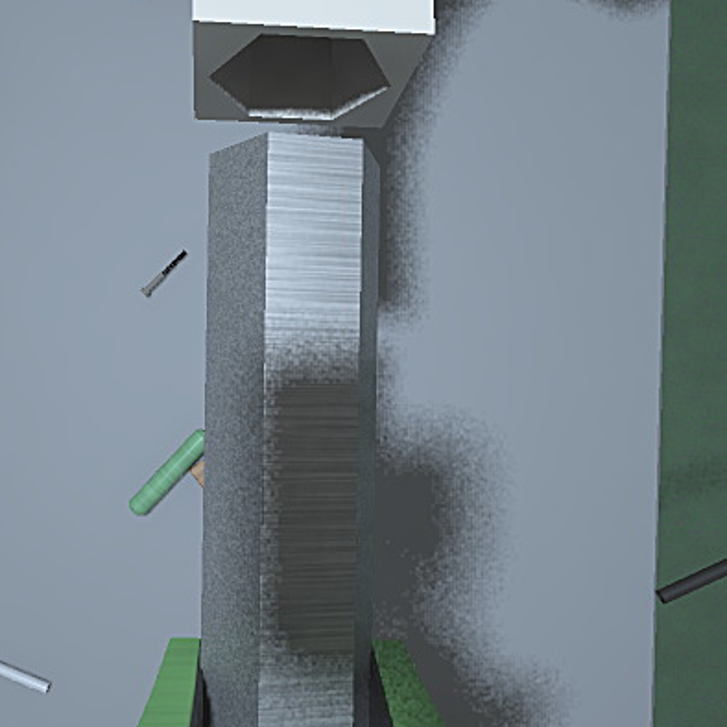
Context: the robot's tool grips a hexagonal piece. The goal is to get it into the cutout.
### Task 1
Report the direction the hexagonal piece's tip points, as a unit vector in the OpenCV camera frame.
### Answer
[0.02, -1.00, 0.00]

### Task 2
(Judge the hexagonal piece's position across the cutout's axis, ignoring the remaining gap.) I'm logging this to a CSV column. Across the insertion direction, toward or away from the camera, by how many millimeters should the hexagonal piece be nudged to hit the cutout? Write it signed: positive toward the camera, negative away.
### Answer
3.5

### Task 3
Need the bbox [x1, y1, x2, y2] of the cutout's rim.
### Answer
[213, 34, 388, 119]

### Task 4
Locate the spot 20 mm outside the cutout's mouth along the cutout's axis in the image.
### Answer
(300, 207)

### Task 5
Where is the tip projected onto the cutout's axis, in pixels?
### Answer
(300, 151)

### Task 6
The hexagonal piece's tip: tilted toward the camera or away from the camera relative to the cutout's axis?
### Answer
Toward

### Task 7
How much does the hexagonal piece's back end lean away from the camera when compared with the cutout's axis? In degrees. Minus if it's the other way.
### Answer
5

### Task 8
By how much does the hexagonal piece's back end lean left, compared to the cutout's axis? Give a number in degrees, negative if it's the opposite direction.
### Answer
1

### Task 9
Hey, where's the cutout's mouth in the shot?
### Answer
(300, 81)

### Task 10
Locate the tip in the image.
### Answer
(296, 161)

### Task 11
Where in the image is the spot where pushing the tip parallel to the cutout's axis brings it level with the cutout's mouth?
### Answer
(296, 92)

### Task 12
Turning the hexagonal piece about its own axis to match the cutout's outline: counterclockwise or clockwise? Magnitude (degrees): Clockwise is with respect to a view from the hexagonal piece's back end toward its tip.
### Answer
6° counterclockwise
